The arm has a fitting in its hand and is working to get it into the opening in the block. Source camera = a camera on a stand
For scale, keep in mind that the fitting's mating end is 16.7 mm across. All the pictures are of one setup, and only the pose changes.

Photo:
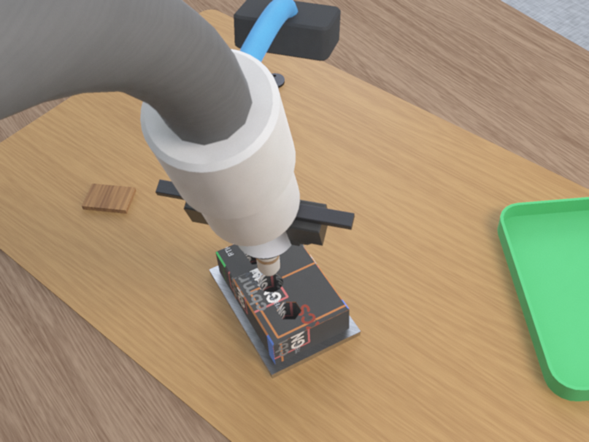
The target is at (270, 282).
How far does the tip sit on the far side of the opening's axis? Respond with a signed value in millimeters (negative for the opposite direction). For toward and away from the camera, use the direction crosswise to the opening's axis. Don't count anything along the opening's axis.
0.0

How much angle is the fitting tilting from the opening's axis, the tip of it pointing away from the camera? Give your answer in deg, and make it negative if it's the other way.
0

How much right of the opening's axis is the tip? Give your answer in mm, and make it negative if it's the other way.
0.0
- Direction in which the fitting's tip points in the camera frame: [0.05, 0.65, 0.76]
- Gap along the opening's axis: 16.0 mm

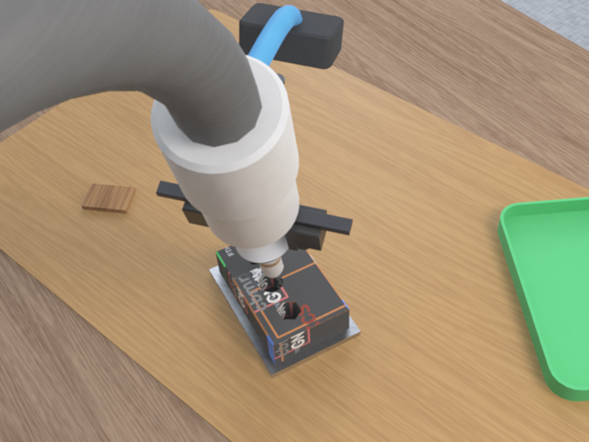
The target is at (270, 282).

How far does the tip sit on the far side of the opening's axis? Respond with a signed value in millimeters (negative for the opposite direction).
3.5

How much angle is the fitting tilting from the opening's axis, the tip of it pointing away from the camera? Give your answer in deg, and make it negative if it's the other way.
1

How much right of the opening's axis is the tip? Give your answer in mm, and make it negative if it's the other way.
2.9
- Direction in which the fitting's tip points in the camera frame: [0.16, 0.62, 0.77]
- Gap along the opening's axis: 8.8 mm

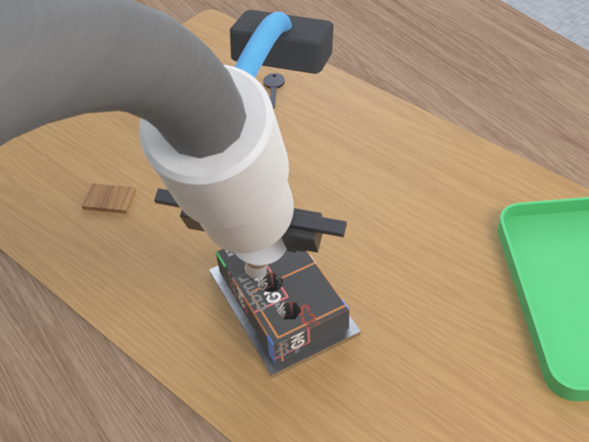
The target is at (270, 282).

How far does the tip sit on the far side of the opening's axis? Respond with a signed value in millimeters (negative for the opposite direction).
10.9

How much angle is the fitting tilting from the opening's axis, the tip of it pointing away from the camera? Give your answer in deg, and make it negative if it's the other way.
4

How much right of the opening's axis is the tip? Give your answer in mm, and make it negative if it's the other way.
-10.6
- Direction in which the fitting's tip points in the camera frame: [-0.10, 0.61, 0.79]
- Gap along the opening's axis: 1.3 mm

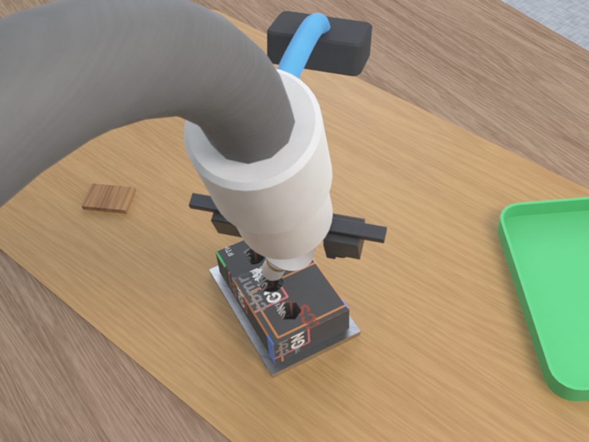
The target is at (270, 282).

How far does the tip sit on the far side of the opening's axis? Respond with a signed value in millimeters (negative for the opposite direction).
2.4

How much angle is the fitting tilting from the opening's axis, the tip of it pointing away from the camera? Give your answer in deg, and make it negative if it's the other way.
8

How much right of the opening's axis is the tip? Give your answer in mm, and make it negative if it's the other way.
0.7
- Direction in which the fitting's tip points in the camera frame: [-0.32, 0.55, 0.77]
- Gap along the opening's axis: 7.8 mm

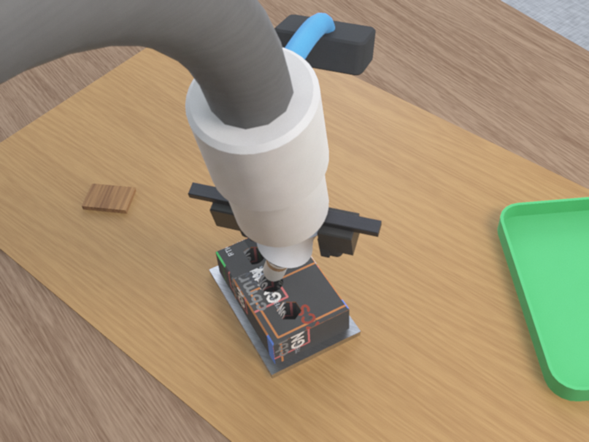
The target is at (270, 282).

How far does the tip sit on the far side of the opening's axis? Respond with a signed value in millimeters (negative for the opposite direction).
4.1

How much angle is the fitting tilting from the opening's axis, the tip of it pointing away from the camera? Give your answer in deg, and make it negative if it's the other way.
4

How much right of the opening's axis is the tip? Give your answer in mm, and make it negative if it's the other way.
2.0
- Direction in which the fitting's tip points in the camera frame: [-0.24, 0.60, 0.76]
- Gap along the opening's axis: 4.1 mm

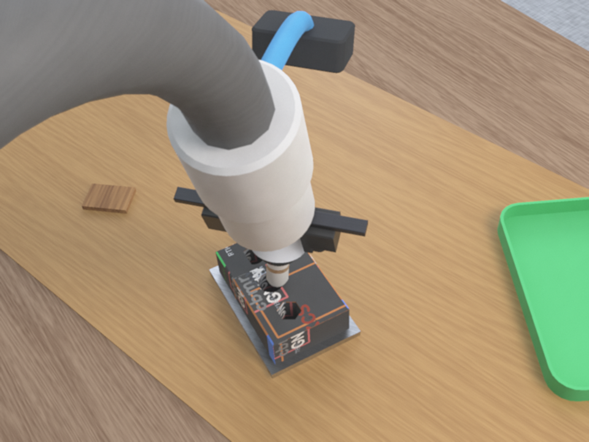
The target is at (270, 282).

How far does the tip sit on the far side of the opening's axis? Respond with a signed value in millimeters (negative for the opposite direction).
-1.5

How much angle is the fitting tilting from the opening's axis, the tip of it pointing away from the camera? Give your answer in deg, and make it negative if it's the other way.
-7

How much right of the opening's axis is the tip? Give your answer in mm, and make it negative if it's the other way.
4.9
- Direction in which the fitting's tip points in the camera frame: [-0.04, 0.75, 0.66]
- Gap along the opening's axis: 2.7 mm

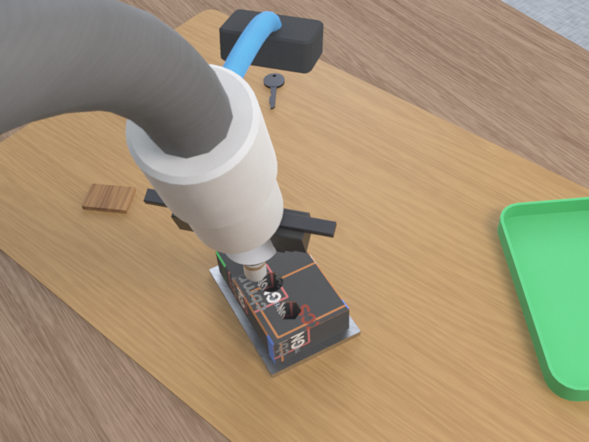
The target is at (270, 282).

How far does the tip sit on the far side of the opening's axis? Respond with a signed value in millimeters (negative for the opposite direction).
6.6

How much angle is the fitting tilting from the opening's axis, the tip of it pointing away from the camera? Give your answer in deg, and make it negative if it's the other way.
0

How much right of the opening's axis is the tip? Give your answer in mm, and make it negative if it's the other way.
-10.4
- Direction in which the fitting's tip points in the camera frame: [0.05, 0.65, 0.76]
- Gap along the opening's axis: 2.6 mm

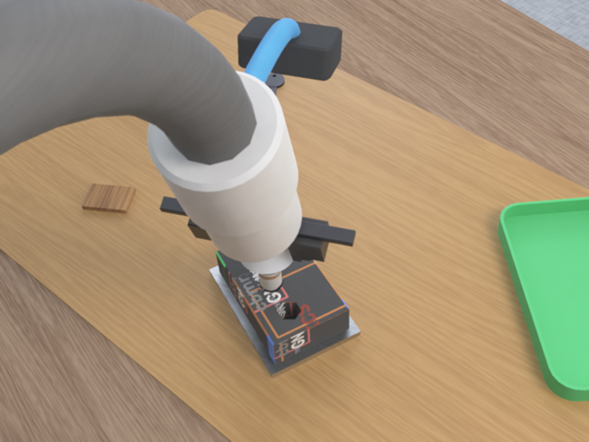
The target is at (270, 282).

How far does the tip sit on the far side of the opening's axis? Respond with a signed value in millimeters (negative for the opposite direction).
-3.4

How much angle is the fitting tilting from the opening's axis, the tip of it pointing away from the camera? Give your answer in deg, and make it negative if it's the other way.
0

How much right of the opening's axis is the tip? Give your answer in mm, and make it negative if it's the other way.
0.2
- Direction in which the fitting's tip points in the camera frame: [0.05, 0.65, 0.76]
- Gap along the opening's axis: 2.5 mm
